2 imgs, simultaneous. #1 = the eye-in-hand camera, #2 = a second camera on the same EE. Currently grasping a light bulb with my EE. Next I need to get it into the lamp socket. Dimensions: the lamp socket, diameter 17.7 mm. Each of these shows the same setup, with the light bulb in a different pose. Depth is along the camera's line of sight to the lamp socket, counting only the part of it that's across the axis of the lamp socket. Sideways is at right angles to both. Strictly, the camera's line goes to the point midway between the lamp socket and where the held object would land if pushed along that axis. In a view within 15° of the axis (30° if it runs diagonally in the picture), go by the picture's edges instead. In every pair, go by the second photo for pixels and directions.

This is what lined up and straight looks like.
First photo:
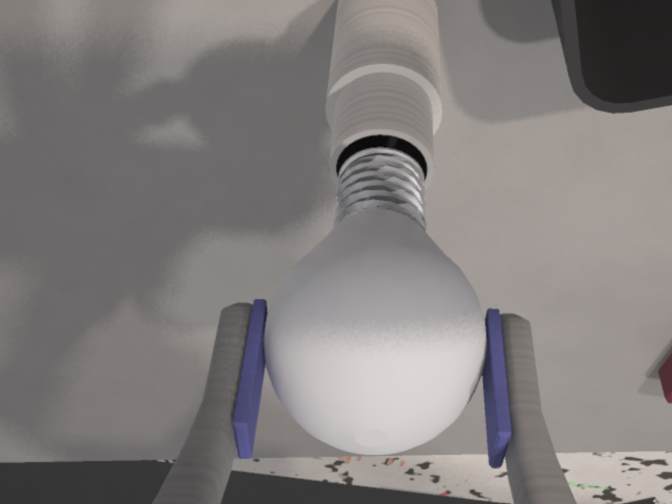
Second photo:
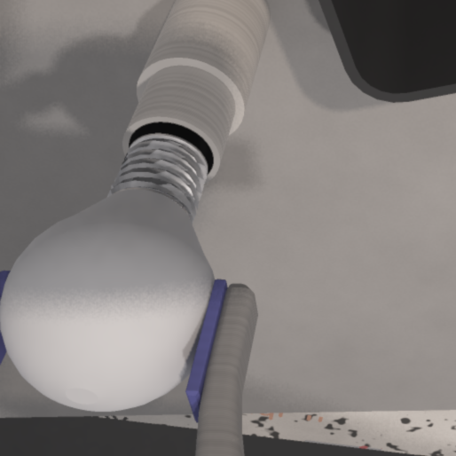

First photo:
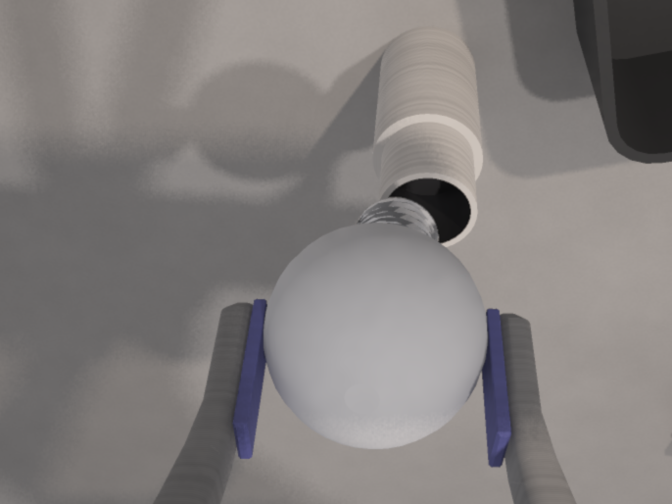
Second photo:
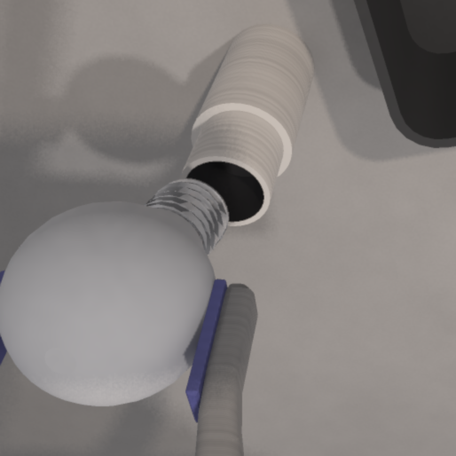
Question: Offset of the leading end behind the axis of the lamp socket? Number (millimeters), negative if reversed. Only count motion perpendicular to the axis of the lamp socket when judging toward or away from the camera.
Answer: 4.0

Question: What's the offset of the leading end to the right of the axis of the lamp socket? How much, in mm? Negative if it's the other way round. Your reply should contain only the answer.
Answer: -4.8

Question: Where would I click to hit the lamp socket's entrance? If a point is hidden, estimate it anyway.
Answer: (224, 192)

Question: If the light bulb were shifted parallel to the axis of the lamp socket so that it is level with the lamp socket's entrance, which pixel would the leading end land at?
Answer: (199, 197)

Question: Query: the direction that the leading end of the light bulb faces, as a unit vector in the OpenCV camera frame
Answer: [0.08, -0.40, 0.91]

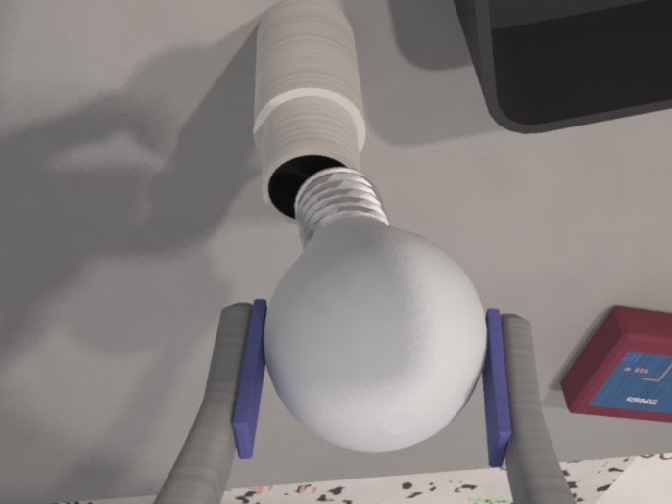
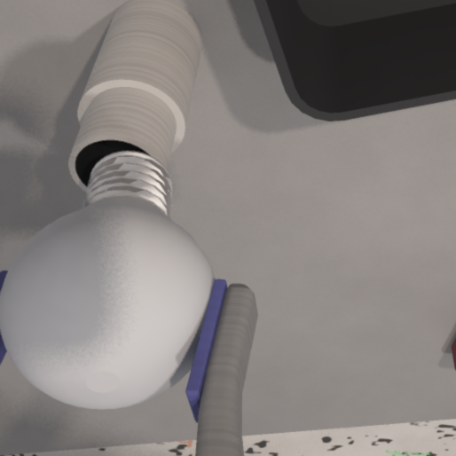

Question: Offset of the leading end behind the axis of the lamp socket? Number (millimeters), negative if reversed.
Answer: -3.8

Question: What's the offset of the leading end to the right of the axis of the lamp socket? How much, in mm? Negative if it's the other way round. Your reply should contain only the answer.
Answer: 3.3

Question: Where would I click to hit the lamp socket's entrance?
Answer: (117, 171)

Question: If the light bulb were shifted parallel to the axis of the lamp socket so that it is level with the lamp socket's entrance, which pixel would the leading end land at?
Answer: (136, 163)

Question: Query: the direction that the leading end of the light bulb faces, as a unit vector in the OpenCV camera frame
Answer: [-0.23, -0.58, 0.78]

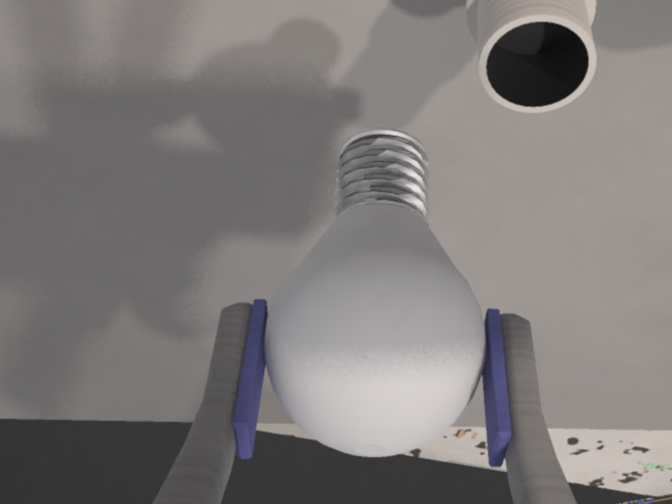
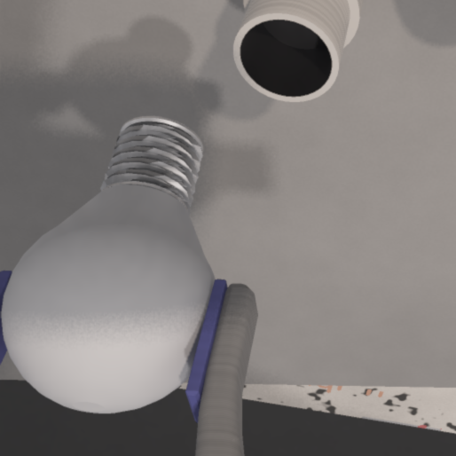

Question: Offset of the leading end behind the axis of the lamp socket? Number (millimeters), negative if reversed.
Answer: 27.0

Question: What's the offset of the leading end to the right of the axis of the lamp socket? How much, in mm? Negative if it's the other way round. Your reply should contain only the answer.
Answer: -16.2

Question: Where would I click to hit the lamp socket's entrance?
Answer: (286, 59)

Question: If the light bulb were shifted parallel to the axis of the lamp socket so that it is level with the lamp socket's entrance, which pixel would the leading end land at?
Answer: (170, 124)

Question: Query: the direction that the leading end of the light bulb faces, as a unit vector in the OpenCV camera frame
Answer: [0.02, -0.83, 0.56]
